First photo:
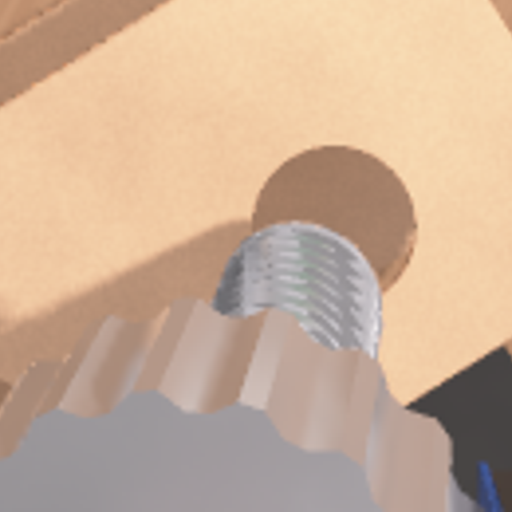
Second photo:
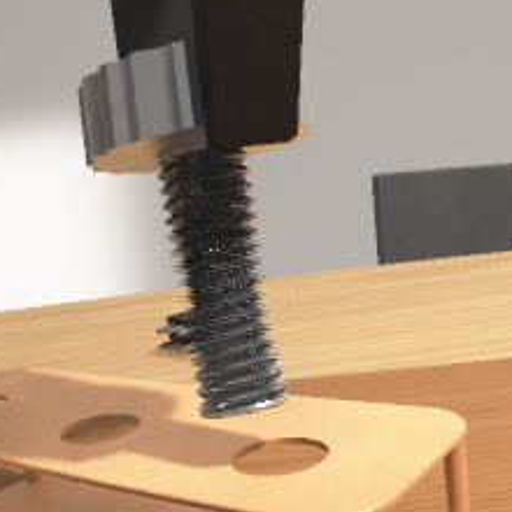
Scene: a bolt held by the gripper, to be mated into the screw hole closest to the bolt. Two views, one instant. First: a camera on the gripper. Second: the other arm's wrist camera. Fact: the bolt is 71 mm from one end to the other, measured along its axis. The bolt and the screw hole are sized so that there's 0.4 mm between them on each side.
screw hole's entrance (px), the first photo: [334, 228]
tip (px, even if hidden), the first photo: [302, 300]
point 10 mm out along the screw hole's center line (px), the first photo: [341, 262]
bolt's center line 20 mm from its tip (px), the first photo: [278, 381]
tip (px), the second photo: [245, 408]
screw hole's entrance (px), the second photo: [280, 455]
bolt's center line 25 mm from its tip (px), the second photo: [222, 289]
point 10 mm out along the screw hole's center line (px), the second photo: [273, 410]
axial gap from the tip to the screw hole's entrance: 10 mm
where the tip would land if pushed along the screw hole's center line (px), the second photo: [252, 454]
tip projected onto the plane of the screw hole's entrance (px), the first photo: [297, 262]
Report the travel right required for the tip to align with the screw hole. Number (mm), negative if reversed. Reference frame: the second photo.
6
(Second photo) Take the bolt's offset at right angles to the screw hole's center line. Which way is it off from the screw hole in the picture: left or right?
Left
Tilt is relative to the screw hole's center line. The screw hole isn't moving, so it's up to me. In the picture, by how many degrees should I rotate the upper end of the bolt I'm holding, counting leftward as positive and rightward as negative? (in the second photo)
-4°
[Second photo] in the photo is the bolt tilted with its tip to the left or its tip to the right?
right
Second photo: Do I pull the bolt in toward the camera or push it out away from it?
Pull it in toward the camera, 3 mm.
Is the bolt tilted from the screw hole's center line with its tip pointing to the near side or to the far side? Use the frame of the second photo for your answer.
near side
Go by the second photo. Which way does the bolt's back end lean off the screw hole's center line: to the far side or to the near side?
far side
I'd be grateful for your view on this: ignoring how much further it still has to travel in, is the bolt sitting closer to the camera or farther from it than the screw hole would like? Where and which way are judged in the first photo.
farther
